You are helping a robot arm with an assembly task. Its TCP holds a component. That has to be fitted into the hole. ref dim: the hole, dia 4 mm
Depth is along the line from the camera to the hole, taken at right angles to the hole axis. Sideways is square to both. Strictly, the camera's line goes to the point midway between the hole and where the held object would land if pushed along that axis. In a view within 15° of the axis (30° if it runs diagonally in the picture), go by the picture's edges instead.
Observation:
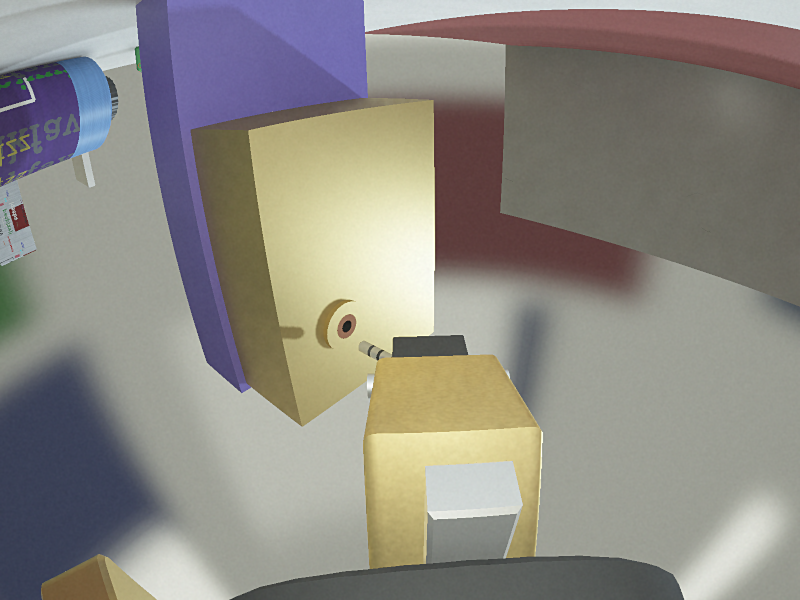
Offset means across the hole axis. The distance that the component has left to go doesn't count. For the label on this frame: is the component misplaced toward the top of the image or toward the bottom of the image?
Bottom
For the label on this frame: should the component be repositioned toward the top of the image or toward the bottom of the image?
Top
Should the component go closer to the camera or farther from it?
Closer
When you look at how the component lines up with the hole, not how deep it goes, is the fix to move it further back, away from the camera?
No
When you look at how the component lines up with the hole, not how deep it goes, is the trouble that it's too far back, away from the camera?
Yes
